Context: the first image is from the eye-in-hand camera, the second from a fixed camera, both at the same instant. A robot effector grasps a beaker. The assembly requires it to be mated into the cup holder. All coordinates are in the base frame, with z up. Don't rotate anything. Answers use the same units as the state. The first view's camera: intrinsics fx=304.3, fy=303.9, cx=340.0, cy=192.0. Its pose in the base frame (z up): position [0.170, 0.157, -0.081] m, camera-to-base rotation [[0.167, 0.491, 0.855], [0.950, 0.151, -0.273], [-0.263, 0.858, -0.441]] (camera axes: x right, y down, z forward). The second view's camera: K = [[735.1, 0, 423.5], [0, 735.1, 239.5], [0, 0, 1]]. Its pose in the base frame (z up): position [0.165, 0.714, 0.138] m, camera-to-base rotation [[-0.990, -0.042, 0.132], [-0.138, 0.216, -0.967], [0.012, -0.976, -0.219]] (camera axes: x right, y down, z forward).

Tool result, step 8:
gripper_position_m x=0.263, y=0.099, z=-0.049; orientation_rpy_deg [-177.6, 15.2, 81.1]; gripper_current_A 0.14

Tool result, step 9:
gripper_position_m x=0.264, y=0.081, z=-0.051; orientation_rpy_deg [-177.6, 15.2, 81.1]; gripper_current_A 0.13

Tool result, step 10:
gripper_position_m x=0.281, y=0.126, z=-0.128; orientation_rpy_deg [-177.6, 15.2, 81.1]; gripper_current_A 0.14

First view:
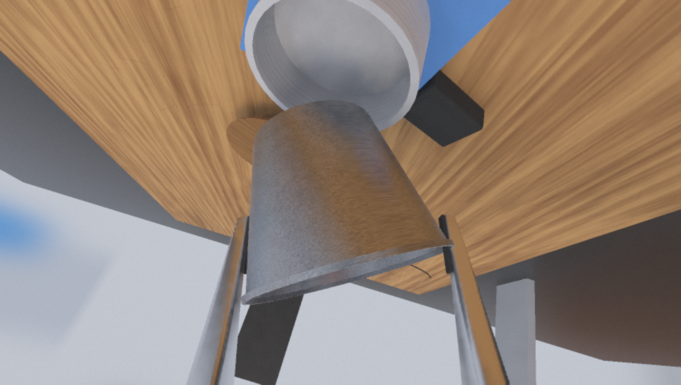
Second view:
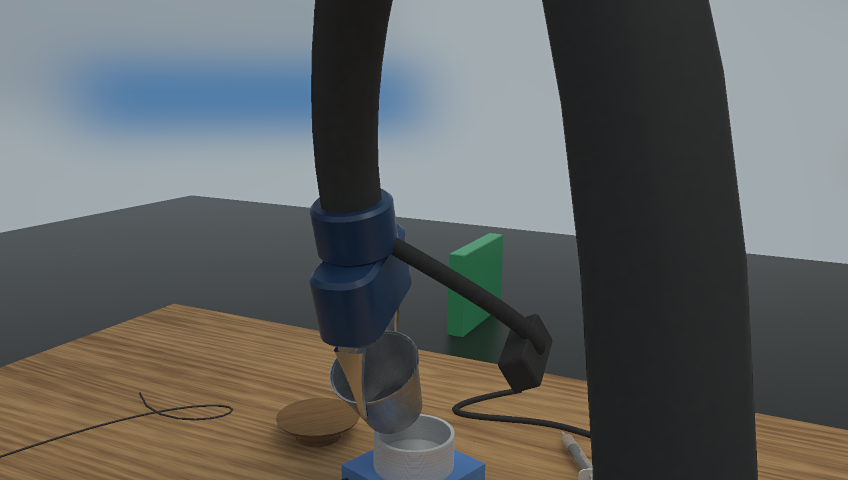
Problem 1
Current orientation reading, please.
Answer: [-177.6, 15.2, 81.1]
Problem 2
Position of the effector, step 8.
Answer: x=0.263, y=0.099, z=-0.049
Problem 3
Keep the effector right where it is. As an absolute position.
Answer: x=0.281, y=0.126, z=-0.128
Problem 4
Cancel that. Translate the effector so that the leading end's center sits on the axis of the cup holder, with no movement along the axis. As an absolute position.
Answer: x=0.262, y=0.132, z=-0.128
